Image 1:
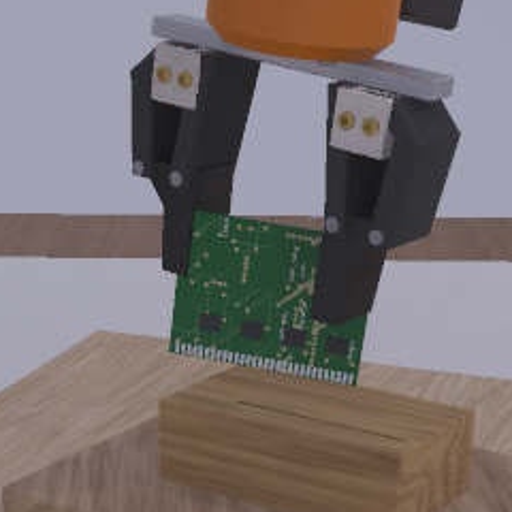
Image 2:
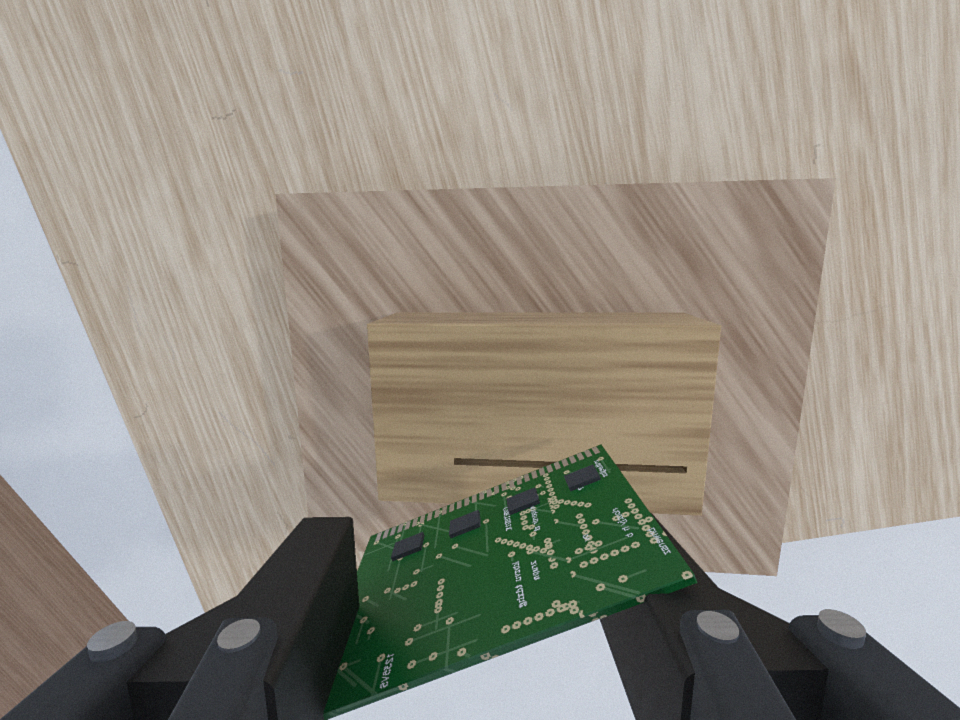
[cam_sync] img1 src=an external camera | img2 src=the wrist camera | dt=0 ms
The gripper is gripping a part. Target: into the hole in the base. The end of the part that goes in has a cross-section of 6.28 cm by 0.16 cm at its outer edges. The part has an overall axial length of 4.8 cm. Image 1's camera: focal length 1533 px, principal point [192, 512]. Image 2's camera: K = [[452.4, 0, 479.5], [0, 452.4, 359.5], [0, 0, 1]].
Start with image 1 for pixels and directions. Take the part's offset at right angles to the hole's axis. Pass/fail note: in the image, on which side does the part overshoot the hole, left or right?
Left
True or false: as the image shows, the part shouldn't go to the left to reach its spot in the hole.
True
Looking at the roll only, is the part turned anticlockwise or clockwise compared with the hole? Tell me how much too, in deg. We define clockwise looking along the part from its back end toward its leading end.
Anticlockwise, 23 deg
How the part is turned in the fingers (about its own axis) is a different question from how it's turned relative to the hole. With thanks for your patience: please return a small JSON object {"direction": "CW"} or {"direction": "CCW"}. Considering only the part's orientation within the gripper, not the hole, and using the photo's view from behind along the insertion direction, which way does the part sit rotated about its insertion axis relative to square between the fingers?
{"direction": "CCW"}
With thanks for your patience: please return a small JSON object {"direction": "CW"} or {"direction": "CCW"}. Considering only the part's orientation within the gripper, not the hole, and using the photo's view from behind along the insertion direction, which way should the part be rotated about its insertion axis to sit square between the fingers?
{"direction": "CW"}
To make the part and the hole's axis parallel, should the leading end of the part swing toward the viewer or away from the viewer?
Toward
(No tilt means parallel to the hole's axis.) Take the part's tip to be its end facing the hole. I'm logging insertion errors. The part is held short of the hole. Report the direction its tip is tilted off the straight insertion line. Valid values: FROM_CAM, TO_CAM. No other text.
FROM_CAM
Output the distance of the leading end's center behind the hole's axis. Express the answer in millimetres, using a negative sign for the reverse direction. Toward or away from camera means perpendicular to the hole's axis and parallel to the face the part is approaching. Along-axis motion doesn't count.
10
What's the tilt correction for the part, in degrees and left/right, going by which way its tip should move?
6° right
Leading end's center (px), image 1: [261, 368]
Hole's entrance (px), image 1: [319, 420]
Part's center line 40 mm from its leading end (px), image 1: [277, 250]
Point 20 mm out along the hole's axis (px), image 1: [321, 361]
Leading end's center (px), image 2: [484, 493]
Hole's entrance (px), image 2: [567, 465]
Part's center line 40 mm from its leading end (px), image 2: [490, 612]
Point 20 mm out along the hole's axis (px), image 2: [574, 503]
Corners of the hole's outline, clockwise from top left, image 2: [456, 458], [684, 466], [684, 473], [456, 464]
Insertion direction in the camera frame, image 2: [0.11, -0.21, 0.97]
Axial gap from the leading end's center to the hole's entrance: 14 mm
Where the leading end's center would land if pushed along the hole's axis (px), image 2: [489, 468]
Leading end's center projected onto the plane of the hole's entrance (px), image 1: [260, 408]
